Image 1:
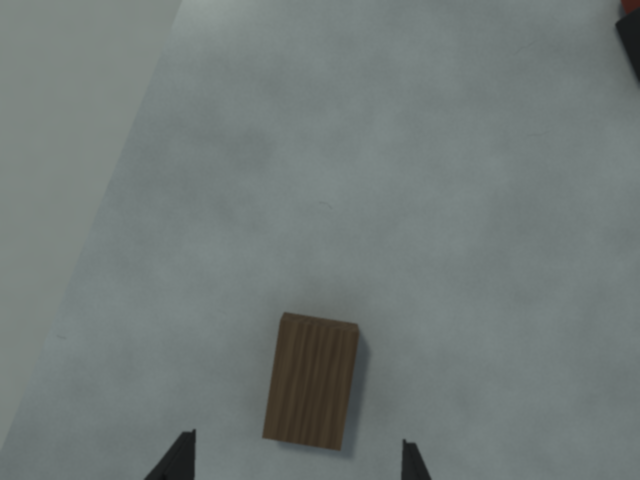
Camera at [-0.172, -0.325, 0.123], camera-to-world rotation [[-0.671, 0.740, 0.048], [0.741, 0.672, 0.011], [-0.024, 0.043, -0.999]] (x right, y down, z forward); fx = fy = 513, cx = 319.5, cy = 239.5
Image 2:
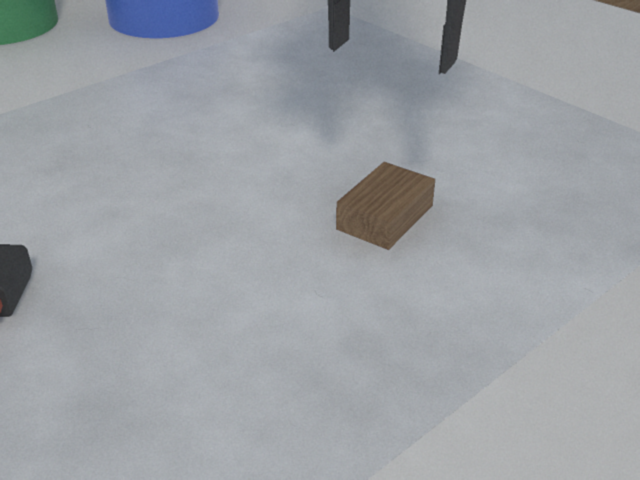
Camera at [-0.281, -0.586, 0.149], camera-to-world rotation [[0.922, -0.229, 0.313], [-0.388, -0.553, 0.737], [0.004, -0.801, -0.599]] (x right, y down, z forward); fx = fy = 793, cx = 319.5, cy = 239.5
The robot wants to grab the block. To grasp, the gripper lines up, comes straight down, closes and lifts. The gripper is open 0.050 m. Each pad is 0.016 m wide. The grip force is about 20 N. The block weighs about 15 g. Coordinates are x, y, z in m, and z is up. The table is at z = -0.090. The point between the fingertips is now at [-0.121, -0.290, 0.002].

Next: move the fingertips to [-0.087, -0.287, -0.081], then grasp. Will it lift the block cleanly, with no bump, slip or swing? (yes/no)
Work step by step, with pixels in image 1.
Open fingertips: [198, 432] and [321, 438]
Their height above the table: 0.009 m
Way in: a finger hits the block at [323, 427].
Answer: no
